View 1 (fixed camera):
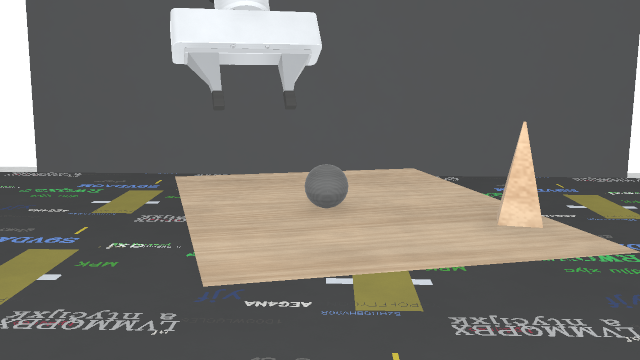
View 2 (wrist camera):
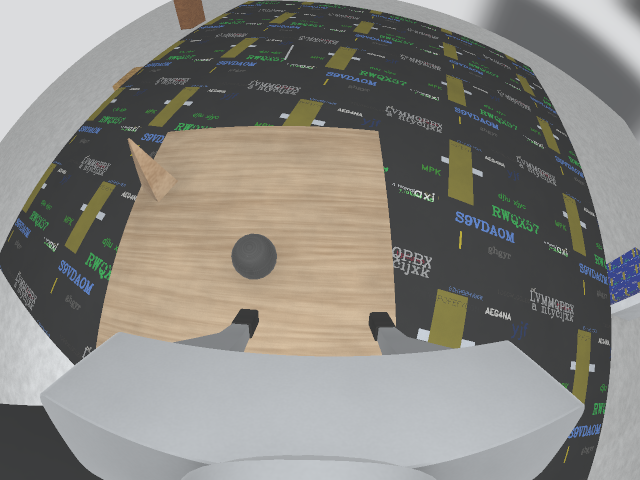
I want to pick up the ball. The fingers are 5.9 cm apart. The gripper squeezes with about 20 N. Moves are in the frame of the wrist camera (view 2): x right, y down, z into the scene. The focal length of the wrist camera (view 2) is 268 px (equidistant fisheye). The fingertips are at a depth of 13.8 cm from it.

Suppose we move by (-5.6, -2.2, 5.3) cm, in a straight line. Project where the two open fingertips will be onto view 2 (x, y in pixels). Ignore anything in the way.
(203, 265) and (279, 268)

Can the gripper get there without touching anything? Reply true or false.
true
